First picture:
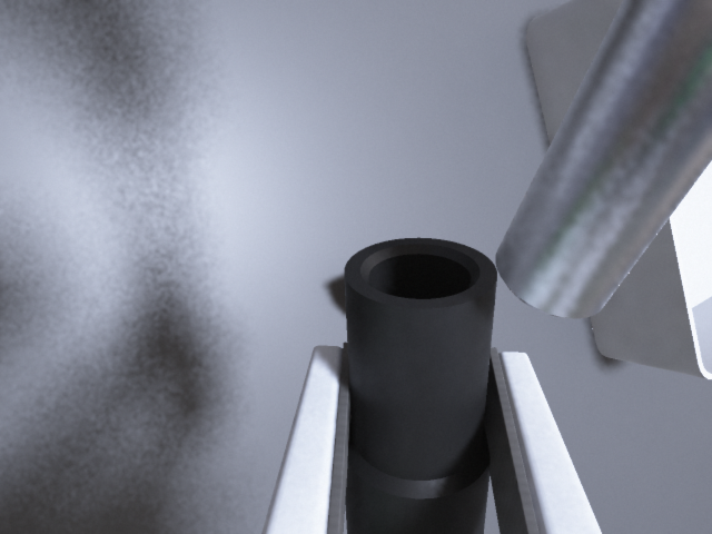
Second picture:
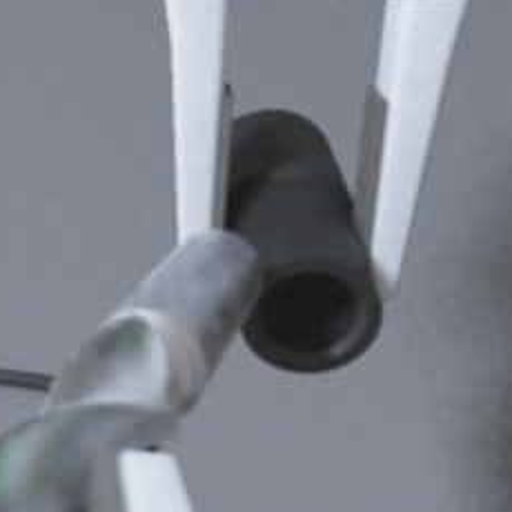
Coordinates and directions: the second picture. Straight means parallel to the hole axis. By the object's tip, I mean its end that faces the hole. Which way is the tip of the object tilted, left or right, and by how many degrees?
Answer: Right, 10 degrees
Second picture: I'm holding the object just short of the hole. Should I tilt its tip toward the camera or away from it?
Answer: Toward the camera.
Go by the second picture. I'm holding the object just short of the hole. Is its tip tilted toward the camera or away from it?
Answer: Away from the camera.
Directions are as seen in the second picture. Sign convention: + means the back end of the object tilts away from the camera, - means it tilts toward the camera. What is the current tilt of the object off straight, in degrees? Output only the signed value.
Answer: -18
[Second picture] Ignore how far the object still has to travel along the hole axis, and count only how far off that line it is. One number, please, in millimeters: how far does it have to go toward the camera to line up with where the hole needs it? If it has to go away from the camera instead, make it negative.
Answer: -11 mm
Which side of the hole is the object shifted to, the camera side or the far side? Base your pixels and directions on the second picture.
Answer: The camera side, 11 mm.
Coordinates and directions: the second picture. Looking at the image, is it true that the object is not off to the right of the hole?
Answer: Yes
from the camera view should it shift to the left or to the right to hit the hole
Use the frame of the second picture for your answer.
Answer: to the right
